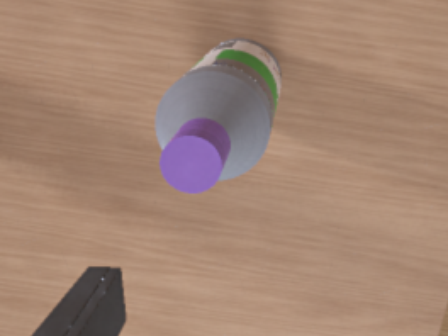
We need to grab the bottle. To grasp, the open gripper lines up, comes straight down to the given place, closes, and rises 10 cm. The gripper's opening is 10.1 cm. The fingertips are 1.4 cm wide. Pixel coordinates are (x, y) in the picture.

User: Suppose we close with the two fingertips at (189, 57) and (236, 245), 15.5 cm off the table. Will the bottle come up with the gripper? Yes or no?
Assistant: Yes
